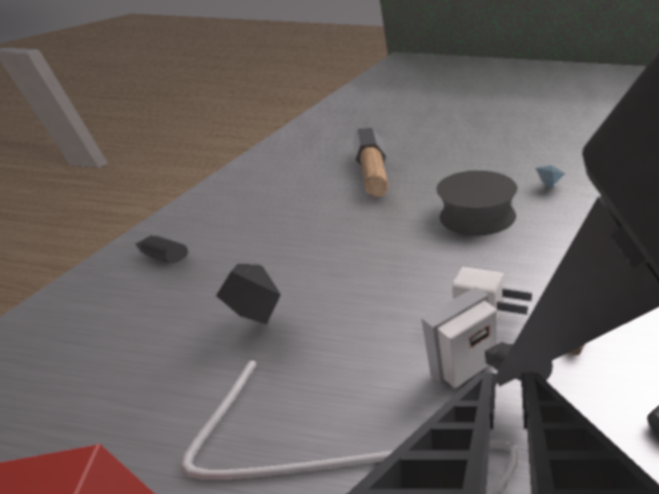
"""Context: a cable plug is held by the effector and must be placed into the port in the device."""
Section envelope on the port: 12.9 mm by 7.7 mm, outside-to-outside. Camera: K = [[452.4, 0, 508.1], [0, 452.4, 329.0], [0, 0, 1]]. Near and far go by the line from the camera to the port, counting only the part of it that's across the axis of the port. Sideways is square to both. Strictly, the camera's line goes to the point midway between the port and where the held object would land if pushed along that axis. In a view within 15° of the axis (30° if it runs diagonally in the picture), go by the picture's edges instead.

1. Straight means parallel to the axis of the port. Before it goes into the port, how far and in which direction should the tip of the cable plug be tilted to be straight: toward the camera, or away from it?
10° toward the camera
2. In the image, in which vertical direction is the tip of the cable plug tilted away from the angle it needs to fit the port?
Down
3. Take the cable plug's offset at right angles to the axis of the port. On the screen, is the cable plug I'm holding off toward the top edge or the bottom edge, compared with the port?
bottom
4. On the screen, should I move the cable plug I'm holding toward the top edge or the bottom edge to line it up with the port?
top
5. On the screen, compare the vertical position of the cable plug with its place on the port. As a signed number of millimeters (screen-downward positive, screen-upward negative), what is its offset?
+2.0 mm
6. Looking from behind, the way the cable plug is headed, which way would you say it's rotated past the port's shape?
Clockwise.
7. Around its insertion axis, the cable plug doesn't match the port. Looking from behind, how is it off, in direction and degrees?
Clockwise by 10°
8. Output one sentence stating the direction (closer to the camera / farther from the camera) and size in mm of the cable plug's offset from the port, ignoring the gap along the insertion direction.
The cable plug is 4.2 mm farther from the camera.
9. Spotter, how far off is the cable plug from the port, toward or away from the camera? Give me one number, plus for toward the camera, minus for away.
-4.2 mm
